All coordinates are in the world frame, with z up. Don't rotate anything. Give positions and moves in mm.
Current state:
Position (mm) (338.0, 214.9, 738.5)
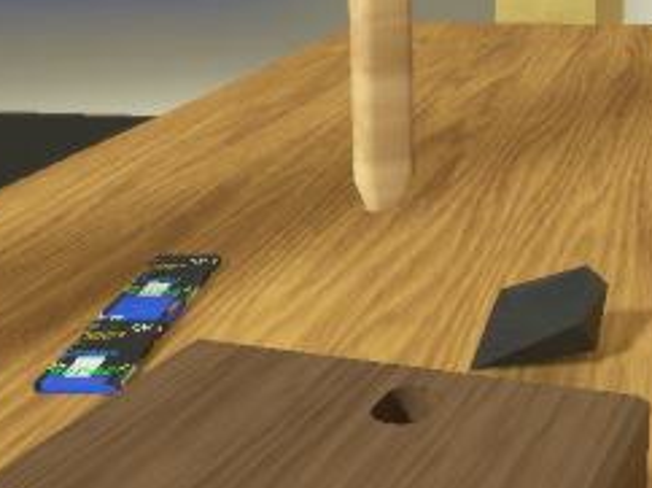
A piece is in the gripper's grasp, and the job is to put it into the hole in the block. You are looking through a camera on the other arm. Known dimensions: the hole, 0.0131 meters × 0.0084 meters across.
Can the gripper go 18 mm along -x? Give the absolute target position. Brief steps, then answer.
Now at (338.0, 214.9, 738.5)
Move by (-18.0, 0.0, 0.0)
x: 338.0 - 18.0 = 320.0
y: 214.9 + 0.0 = 214.9
z: 738.5 + 0.0 = 738.5
Answer: (320.0, 214.9, 738.5)
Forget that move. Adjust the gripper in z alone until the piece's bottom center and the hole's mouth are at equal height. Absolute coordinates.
(338.0, 214.9, 709.5)
